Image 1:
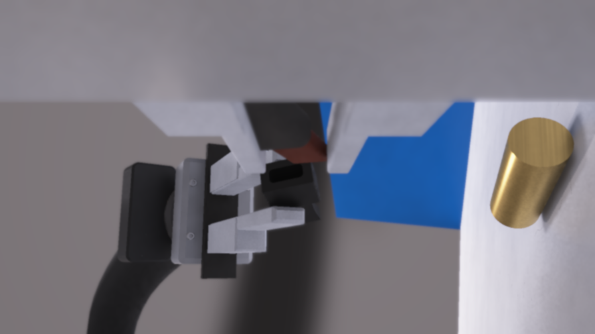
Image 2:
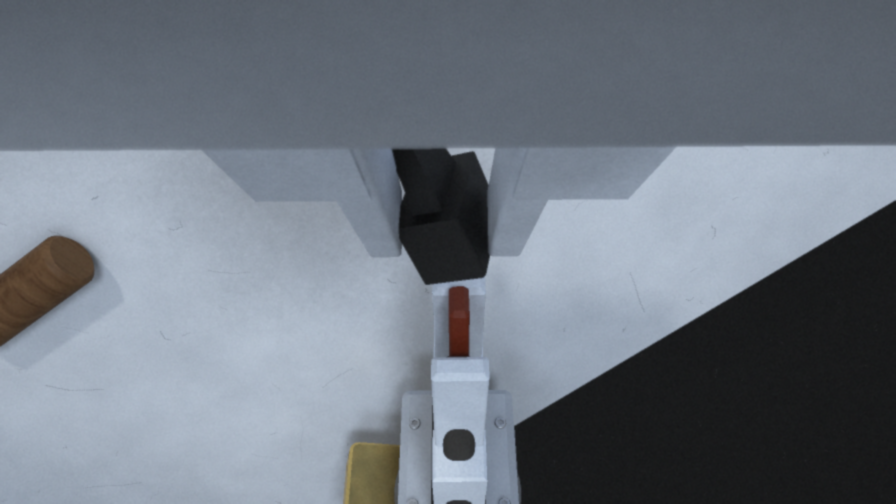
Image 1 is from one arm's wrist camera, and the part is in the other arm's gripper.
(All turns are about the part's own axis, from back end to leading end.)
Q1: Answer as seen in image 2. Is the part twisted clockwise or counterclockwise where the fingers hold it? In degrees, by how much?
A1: 12° clockwise

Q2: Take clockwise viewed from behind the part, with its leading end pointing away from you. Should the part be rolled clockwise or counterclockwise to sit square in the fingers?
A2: counterclockwise

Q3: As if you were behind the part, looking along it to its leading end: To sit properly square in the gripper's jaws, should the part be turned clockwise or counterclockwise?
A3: counterclockwise

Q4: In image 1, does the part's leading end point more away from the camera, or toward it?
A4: toward
